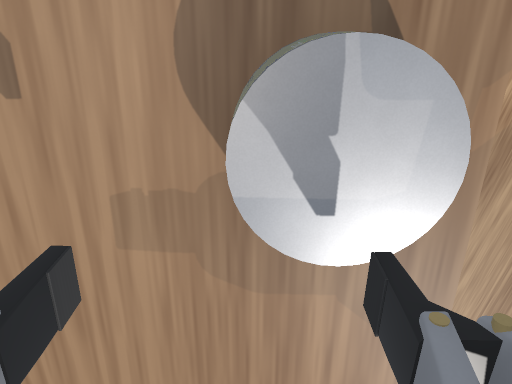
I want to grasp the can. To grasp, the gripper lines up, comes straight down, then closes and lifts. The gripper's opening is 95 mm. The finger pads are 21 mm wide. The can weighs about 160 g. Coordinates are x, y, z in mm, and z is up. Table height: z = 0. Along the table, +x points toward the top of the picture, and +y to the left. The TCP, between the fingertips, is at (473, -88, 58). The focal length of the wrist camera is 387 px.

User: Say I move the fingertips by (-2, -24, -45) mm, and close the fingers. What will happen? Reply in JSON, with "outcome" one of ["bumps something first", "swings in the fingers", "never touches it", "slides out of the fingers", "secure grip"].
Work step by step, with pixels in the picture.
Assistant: Open fingertips: (177, 217) and (395, 221)
Their height above the table: 13 mm
Way in: a finger hits the can at (417, 238).
Answer: {"outcome": "bumps something first"}

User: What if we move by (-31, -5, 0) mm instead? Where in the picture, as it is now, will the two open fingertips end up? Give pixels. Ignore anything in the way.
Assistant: (105, 346) and (369, 351)

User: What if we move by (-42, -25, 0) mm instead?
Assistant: (164, 370) and (421, 374)

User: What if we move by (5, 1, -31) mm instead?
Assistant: (106, 217) and (346, 222)

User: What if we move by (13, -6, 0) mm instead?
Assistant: (87, 238) and (389, 244)

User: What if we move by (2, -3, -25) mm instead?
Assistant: (111, 231) and (358, 236)
